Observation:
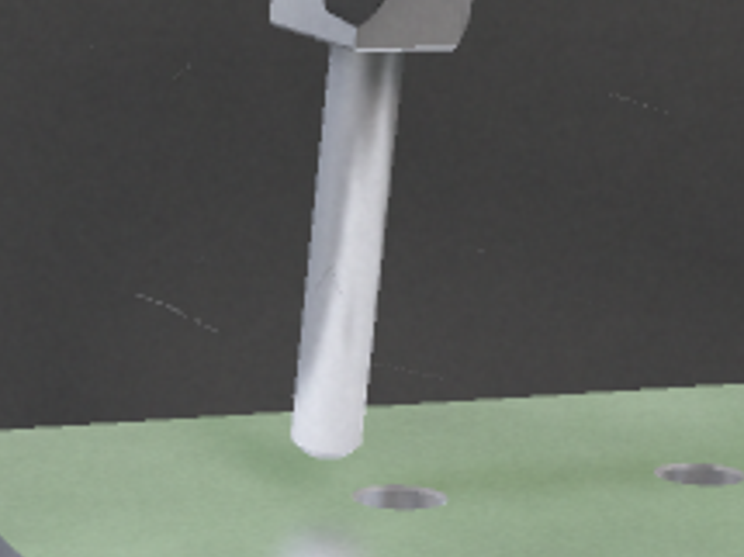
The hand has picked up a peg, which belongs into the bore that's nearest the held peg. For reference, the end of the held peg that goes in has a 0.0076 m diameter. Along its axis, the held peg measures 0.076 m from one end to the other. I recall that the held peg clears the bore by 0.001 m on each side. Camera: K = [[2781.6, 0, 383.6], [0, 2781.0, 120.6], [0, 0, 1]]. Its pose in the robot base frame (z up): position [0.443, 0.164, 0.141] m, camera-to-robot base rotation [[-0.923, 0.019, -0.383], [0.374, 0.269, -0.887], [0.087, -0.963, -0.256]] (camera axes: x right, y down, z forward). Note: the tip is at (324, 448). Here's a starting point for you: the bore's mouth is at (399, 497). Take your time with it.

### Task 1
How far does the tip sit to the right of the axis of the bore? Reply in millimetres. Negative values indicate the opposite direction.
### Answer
-8.2

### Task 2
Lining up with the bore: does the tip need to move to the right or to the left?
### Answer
Right

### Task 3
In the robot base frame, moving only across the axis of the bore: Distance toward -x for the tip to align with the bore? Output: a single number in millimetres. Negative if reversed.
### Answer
6.9

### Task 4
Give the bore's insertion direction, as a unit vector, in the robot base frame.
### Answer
[0.00, 0.15, -0.99]

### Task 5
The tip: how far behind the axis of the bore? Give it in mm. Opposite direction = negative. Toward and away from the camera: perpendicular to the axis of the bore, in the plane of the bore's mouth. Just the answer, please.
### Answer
1.6

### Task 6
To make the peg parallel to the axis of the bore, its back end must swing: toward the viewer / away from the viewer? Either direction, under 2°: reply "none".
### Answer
Away

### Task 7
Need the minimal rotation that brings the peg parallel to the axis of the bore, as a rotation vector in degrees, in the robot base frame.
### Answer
[11, 0, 0]

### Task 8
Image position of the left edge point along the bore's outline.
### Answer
(355, 495)

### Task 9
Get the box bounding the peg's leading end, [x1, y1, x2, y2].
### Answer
[301, 438, 348, 458]

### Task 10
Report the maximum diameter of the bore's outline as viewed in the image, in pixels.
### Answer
89 px

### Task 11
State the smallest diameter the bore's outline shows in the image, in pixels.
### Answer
22 px

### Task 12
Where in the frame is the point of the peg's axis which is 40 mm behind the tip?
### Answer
(362, 94)

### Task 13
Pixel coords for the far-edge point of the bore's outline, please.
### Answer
(399, 486)

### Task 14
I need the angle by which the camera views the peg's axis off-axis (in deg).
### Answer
66.0°

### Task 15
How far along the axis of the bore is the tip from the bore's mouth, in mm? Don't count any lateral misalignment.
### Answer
4.7 mm

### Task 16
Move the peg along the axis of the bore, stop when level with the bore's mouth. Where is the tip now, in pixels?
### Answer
(323, 491)

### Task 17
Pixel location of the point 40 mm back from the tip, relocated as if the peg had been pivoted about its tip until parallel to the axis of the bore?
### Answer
(334, 78)
